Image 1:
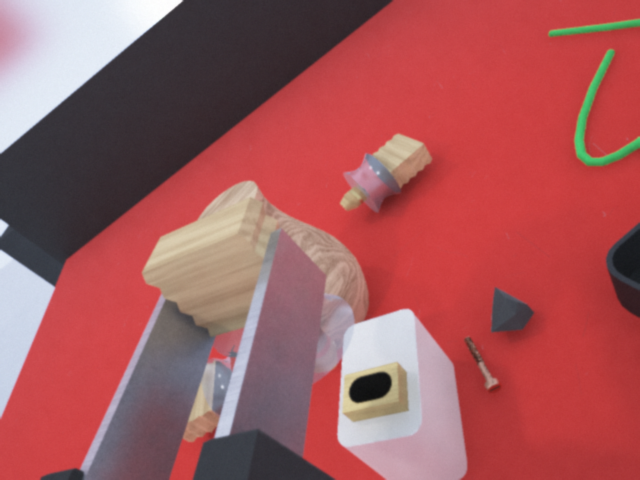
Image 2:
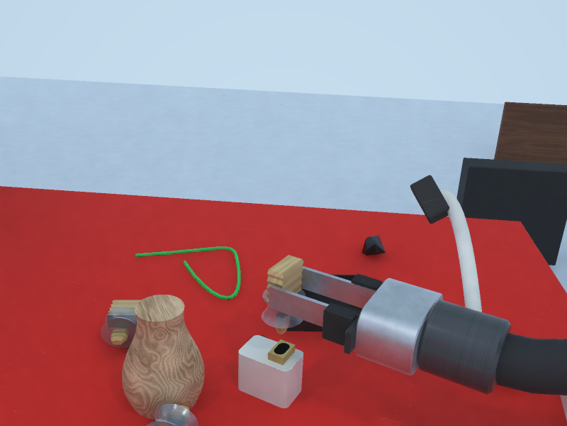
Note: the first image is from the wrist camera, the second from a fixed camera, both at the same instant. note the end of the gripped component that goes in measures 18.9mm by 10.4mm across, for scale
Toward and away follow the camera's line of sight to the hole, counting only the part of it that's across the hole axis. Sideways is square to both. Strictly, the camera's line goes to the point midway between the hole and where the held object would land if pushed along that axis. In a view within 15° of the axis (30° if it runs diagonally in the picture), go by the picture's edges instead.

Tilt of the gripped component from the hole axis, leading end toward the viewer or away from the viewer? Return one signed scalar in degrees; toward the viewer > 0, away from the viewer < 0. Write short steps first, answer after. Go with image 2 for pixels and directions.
Leading end at (282, 331)
50 mm back along its center line: (284, 288)
If it were straight, that would be at (283, 289)
The difference has a component of 0.8 px away from the viewer
At about 0.53 px/mm, that's 0.8 / 0.53 = 1.5 mm
Its tail end leans asin(1.5 / 50) = 2° that way, so its leading end points toward the viewer
So: 2
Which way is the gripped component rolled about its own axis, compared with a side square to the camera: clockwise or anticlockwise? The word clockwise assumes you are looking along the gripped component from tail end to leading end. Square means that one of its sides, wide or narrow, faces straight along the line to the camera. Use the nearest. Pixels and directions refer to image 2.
clockwise
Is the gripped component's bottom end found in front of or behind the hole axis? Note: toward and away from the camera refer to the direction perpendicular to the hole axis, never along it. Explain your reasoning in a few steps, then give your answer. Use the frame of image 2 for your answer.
Image 2: leading end at (282, 331), hole at (281, 348)
Image 1: leading end at (325, 364), hole at (369, 387)
Let g be the gap along the axis, d the offset away from image 2's camera, and s the offset to the right in image 2
s ≈ -0.5 mm
In image 2 it looks 17.2 mm out along the axis: 0.8 g + 0.6 d = 17.2
In image 1 it looks 5.8 mm across the axis (down is positive): -0.97 d + 0.23 s = 5.8
Solving: g = 26.1 mm, d = -6.1 mm
So: in front
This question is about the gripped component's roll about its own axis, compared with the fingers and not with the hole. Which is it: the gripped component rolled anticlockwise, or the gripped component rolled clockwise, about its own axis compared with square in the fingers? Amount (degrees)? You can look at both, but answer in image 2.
0°
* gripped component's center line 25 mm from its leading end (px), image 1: (290, 330)
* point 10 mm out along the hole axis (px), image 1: (358, 375)
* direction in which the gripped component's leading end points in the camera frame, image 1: [0.52, 0.66, 0.55]
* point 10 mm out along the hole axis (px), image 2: (282, 340)
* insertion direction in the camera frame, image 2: [-0.03, 0.91, 0.41]
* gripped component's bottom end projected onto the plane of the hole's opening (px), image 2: (281, 352)
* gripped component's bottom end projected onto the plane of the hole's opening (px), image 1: (358, 394)
